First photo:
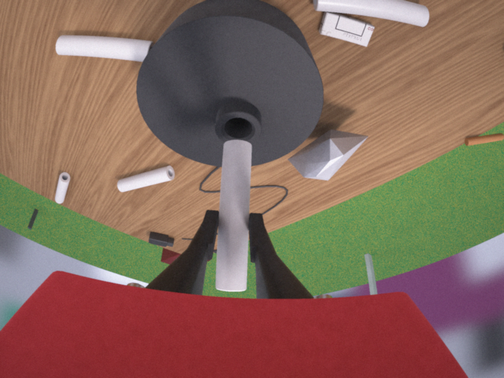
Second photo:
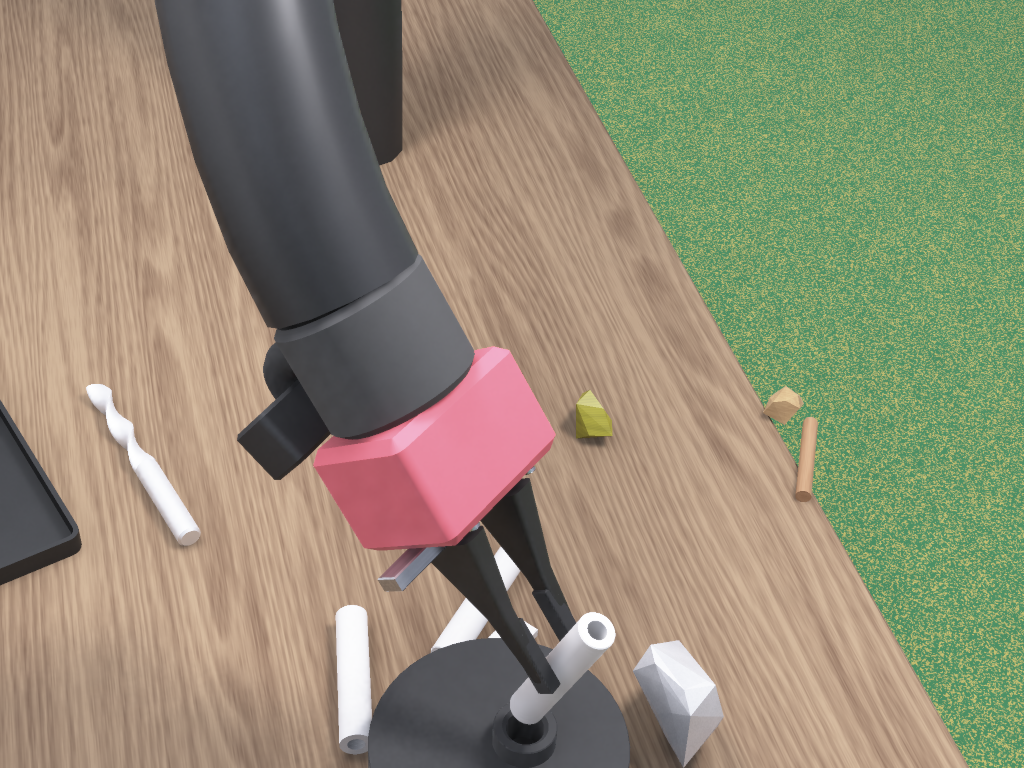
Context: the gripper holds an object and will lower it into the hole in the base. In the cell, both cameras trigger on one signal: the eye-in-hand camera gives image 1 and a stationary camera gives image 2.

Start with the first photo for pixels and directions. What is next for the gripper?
Swing the object's back end 21 degrees nearer to the camera, pivoting on its tip. Then guide it straight in.
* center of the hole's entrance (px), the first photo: [238, 130]
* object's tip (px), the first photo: [237, 145]
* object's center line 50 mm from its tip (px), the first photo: [232, 245]
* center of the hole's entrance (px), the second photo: [525, 725]
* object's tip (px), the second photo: [527, 706]
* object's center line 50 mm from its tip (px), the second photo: [575, 654]
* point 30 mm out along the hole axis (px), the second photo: [529, 680]
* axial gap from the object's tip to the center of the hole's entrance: 12.1 mm
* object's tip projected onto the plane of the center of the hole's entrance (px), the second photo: [525, 724]
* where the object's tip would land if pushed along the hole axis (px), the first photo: [238, 129]
